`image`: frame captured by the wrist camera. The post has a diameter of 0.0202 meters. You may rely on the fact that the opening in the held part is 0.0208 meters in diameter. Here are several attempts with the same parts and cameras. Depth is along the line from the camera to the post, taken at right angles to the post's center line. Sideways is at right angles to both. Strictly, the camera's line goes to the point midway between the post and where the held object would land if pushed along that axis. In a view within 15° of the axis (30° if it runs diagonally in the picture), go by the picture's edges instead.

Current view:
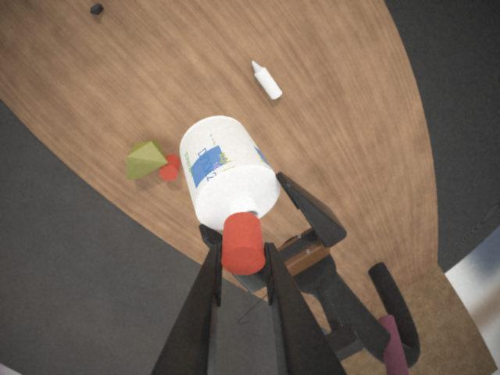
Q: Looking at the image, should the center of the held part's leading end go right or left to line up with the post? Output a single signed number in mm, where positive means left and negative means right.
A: -5.4
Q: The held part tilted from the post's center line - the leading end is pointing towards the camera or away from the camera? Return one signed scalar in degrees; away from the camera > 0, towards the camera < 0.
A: 20
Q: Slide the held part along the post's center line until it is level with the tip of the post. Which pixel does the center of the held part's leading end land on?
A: (239,220)

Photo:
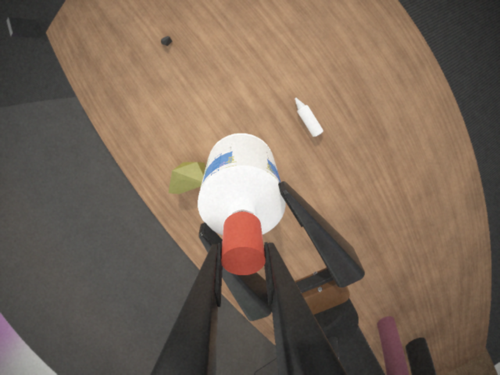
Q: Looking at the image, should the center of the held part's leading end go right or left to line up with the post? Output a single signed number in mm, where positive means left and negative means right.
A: 0.0
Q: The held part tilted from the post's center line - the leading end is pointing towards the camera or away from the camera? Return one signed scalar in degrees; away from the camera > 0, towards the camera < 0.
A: 0
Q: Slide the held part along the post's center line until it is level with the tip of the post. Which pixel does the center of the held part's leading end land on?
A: (242,220)

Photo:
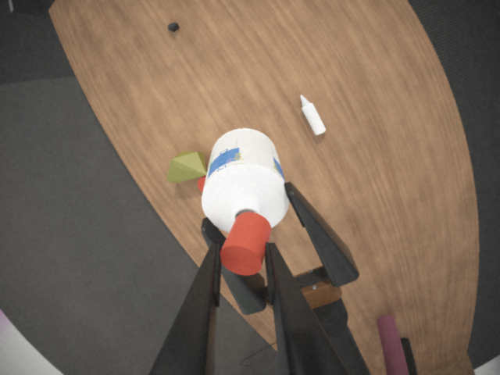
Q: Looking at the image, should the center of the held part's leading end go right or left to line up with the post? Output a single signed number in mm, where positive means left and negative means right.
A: 4.2
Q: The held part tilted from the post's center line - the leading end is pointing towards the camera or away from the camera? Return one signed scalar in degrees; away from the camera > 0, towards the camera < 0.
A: 4
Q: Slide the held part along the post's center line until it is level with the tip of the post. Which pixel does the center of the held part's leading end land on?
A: (252,218)

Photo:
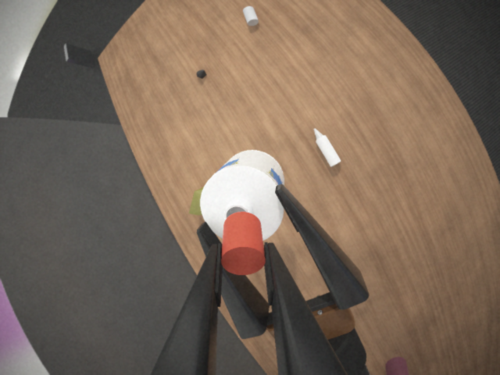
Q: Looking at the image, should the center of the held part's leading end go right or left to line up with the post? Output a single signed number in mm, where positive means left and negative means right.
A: 5.8
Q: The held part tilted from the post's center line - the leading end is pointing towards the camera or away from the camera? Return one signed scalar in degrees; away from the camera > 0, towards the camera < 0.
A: -9
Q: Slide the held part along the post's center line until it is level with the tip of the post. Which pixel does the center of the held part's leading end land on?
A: (244,219)

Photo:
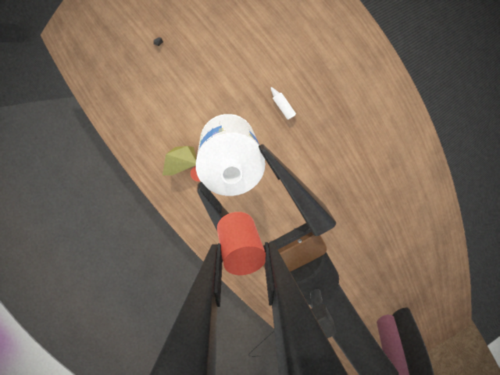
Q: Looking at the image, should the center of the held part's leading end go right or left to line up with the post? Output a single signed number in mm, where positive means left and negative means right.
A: -2.1
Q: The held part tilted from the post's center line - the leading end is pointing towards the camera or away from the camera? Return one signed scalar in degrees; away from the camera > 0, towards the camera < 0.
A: -1
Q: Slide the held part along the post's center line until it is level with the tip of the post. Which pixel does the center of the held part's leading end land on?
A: (229,178)

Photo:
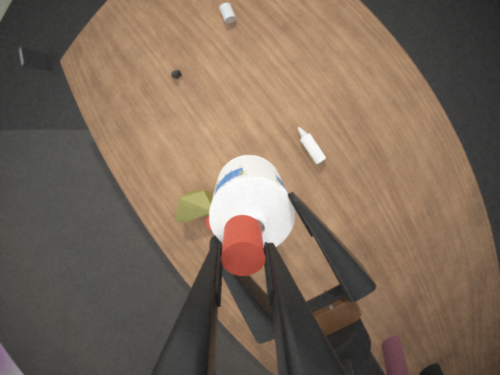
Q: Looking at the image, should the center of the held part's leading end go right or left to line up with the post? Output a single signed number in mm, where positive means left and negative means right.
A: -7.7
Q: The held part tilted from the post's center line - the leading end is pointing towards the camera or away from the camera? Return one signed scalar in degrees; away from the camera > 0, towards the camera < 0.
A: -2
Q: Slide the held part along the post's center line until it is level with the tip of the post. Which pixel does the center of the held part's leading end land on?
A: (242,227)
